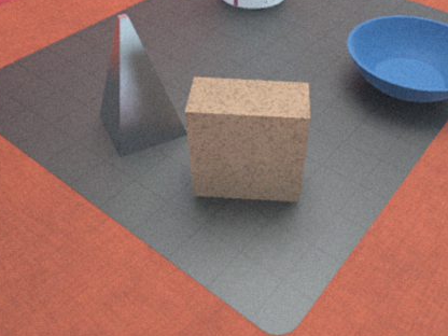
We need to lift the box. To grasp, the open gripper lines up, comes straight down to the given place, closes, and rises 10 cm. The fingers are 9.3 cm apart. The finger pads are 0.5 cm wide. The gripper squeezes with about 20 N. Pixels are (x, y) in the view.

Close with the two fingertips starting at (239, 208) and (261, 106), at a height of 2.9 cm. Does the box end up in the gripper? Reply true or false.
true
